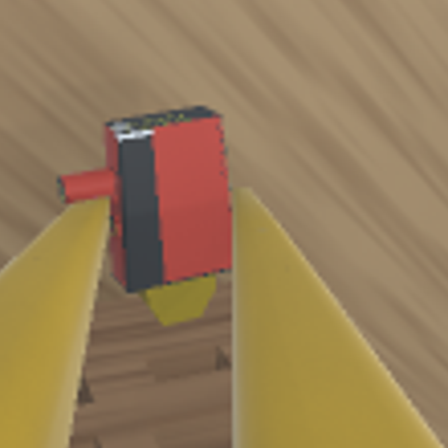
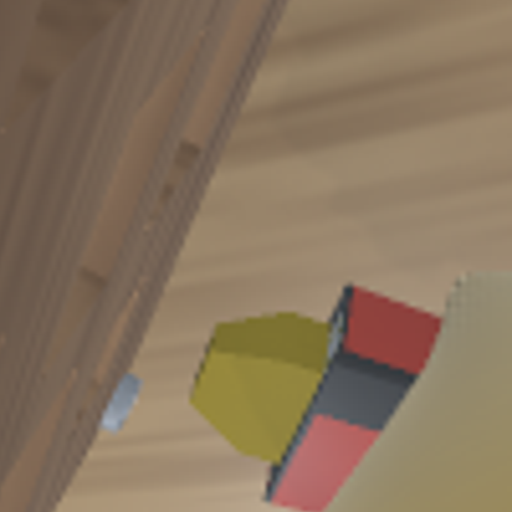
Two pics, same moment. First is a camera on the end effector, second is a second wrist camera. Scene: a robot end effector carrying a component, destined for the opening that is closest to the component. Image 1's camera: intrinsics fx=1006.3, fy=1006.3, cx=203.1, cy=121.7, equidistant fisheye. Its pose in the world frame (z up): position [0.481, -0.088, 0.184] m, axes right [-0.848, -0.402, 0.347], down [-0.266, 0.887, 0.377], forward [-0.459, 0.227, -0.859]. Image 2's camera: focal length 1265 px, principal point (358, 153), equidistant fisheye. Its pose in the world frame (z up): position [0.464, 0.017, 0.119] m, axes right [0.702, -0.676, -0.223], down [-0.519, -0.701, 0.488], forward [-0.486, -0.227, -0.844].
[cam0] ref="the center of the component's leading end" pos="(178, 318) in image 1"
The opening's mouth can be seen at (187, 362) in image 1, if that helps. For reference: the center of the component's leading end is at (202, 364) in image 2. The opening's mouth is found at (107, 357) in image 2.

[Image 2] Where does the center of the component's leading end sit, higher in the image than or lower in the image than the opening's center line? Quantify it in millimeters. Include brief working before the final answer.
Tip at (202, 364), opening at (107, 357)
Gap along the axis ≈ 7.6 mm
Pushed straight in, it lands at (125, 325)
Its miss has a component of 36.9 px up in the image
Scale that way ≈ 11.33 px/mm
Offset = 36.9 / 11.33 = 3.3 mm
Answer: 3.3 mm higher
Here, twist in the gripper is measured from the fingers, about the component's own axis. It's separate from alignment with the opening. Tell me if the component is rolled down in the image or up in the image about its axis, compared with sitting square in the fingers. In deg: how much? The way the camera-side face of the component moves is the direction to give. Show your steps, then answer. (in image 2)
Across its tip, its midline runs from (199, 377) to (206, 350)
Square in the fingers, that would run from (201, 371) to (203, 356)
So it's rolled about 24° down in the image
Answer: 24° down
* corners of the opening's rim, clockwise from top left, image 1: (142, 357), (217, 343), (232, 367), (156, 381)
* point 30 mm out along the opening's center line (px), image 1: (193, 222)
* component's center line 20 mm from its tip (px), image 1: (170, 217)
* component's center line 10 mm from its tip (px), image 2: (309, 397)
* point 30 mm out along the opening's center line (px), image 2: (416, 507)
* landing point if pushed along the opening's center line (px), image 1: (177, 351)
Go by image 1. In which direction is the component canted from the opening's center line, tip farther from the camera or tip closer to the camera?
closer
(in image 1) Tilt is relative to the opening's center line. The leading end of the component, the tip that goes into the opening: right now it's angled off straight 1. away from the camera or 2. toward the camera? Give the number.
2
